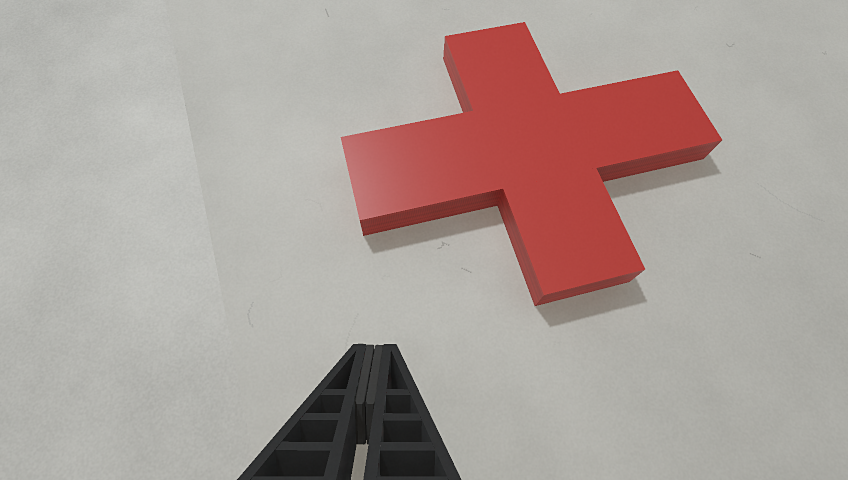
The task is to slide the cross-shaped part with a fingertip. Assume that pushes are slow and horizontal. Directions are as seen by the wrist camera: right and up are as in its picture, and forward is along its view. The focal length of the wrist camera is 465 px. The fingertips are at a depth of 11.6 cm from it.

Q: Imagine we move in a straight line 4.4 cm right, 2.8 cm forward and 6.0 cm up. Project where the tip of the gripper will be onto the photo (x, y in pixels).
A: (527, 145)

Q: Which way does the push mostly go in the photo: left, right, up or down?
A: up

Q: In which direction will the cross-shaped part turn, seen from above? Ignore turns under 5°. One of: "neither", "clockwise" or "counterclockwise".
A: neither

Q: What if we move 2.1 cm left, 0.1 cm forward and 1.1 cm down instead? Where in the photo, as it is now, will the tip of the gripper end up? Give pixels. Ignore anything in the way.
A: (292, 403)

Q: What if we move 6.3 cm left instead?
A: (124, 362)
